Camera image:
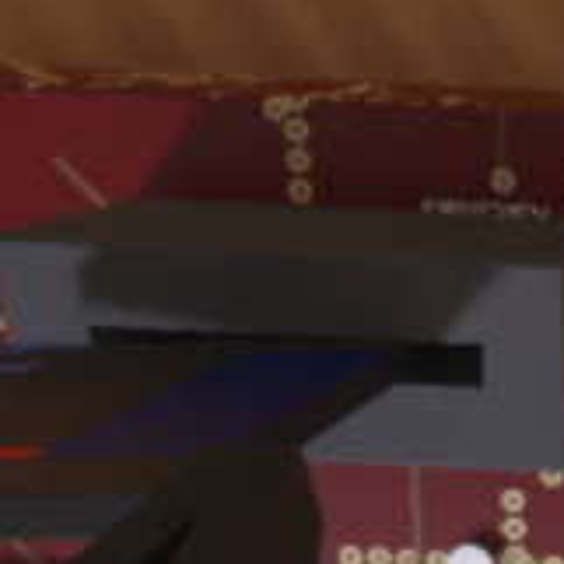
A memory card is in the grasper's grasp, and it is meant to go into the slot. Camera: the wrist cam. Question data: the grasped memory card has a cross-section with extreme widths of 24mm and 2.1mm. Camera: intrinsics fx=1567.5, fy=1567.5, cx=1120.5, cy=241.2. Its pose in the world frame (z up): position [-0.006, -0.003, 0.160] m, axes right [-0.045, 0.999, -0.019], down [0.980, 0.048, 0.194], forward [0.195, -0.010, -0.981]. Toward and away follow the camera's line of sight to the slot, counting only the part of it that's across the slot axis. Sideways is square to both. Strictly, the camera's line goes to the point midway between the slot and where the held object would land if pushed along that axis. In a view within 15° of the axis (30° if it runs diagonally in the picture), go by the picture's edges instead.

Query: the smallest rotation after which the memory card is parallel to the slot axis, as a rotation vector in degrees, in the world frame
[8, 4, 0]
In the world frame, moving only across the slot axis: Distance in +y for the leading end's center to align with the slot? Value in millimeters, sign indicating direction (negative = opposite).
+3.8
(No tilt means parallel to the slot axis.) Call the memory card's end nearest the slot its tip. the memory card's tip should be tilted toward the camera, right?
yes
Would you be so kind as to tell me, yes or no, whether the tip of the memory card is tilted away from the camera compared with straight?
Yes
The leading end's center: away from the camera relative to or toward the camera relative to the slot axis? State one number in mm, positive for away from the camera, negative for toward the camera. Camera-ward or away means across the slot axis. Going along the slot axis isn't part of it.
+3.3
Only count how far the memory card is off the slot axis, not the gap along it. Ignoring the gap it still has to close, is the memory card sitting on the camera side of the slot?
No
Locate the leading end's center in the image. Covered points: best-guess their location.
(208,358)
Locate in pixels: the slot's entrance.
(286,356)
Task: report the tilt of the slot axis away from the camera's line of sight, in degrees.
32.6
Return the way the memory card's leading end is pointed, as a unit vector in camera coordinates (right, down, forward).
[-0.11, -0.14, 0.98]
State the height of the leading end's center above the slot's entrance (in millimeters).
1.8
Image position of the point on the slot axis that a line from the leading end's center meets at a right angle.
(270,364)
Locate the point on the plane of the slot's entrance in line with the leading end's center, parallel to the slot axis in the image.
(225,350)
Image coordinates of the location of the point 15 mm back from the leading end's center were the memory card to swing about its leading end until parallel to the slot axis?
(38,435)
